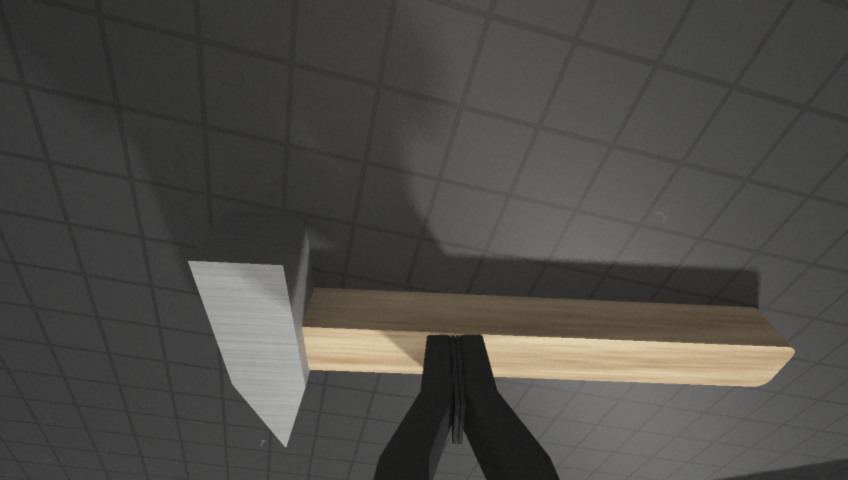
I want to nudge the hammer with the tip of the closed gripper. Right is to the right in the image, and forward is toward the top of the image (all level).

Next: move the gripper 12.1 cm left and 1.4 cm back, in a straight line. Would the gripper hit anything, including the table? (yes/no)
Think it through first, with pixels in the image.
Path of the gripper's tip: (453, 355) to (130, 379)
Height above the table: 2.0 cm to 2.0 cm
After 4.3 cm, a finger hits the hammer at (298, 360).
Answer: yes
